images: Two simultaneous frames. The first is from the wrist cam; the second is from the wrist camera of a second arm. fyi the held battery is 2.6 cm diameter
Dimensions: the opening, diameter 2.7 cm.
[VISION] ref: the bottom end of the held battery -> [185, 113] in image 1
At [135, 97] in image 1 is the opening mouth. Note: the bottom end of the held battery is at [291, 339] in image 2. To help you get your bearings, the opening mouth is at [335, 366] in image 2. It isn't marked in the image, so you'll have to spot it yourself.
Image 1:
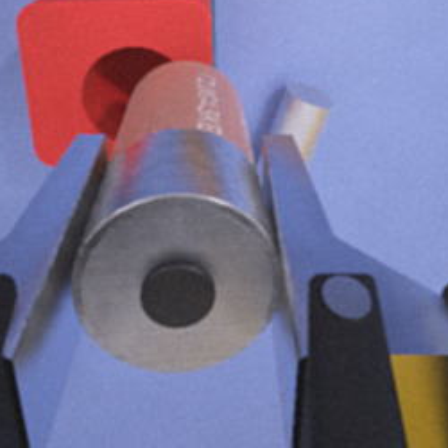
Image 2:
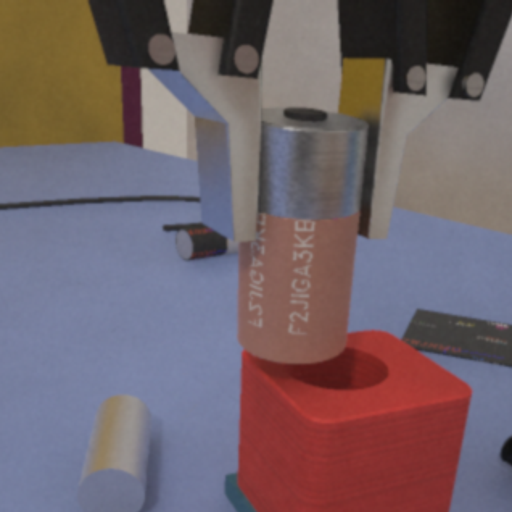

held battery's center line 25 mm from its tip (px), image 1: [182, 174]
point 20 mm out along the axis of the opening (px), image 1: [120, 140]
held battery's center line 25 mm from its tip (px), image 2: [298, 237]
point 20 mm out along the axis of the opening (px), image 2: [343, 290]
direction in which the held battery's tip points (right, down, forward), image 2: [-0.08, 0.87, 0.49]
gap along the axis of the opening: 8.7 mm
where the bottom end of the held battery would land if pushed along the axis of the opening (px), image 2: [289, 372]
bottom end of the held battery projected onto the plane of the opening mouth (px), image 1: [187, 97]

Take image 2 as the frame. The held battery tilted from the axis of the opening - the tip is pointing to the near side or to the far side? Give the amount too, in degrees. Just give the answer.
far side, 3.6°

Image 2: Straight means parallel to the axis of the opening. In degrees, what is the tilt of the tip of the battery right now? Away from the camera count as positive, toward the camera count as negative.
+3.6°

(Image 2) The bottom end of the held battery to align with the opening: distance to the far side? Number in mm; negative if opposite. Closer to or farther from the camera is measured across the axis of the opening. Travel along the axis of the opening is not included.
6.0

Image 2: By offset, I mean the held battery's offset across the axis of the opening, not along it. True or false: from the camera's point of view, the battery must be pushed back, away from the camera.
True
